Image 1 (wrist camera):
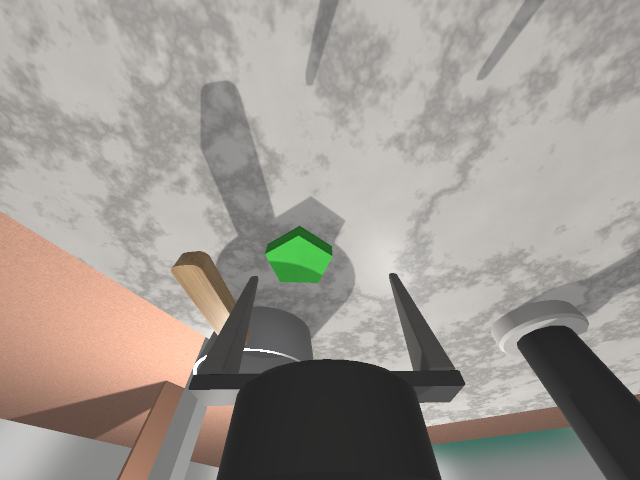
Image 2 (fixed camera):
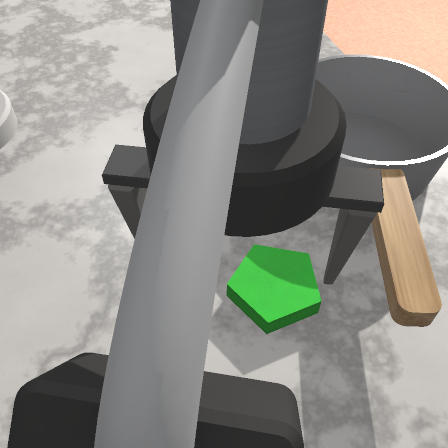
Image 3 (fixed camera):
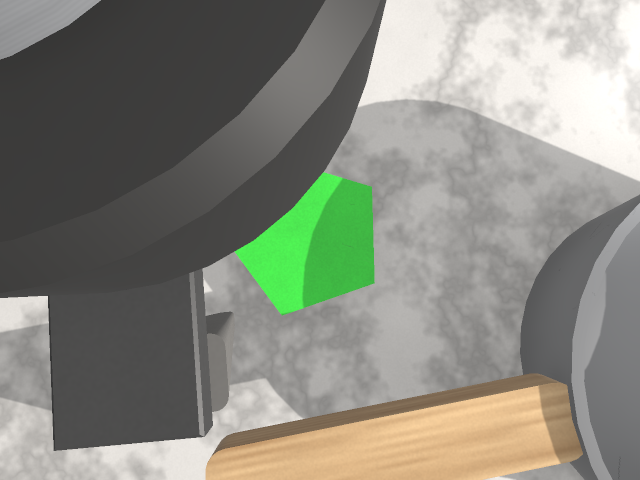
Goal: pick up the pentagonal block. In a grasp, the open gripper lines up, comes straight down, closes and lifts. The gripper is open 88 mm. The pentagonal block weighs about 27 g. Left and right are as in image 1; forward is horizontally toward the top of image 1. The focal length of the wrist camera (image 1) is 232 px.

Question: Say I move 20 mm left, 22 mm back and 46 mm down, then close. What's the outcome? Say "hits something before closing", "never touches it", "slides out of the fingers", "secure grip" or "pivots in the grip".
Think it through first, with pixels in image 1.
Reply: Open fingertips: (250, 256) and (349, 254)
Their height above the table: 6 mm
Way in: clear.
The fingers overlap it by 8 mm from their tips.
Width at the pads: 53 mm
Once gripped, the pads press on it about 20° from head-on.
Weight: about 27 g
Center of mass: (299, 258), 2 mm horizontally from the middle of where it's gripped
The pads can hold that.
Answer: secure grip
